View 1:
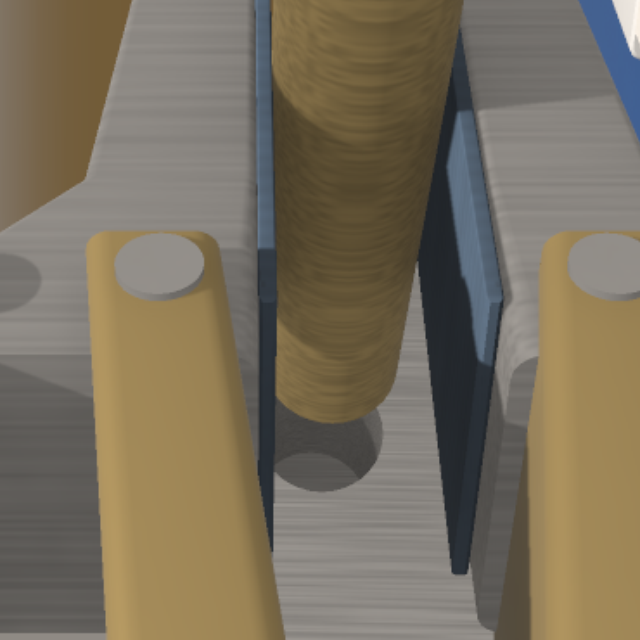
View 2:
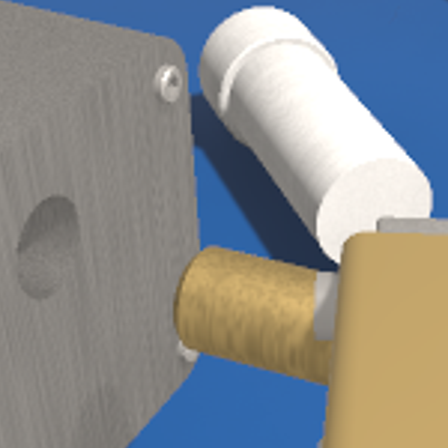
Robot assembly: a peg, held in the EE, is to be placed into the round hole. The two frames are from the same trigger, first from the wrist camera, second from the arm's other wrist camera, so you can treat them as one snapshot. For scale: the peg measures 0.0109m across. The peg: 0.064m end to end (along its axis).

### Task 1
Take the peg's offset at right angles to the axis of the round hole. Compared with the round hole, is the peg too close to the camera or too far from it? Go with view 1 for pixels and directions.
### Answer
Too close
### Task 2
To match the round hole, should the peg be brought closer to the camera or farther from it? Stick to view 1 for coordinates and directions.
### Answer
Farther
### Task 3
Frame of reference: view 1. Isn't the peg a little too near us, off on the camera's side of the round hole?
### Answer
Yes
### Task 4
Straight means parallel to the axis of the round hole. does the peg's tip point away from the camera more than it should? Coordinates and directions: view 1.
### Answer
no
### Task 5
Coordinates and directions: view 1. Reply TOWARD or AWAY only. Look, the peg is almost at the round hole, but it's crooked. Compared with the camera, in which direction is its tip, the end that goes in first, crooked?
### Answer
TOWARD
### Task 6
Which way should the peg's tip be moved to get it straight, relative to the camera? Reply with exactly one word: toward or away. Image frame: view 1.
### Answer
away
